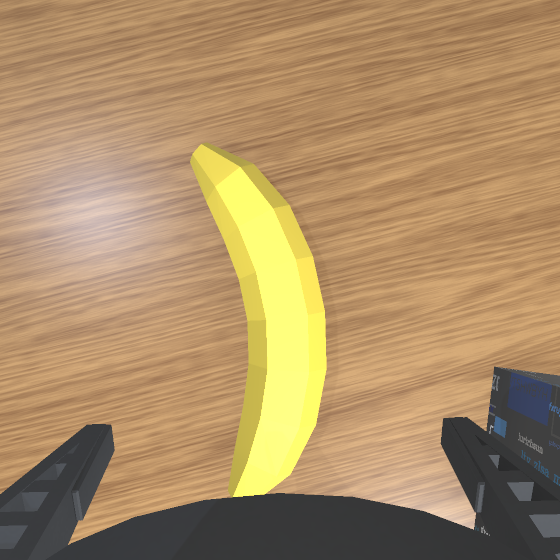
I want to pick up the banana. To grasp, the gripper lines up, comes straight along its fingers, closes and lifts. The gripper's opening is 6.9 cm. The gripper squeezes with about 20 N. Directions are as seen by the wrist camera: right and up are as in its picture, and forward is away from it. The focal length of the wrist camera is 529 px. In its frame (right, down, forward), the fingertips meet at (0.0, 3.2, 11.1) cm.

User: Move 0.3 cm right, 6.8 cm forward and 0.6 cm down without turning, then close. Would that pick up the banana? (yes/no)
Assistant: no
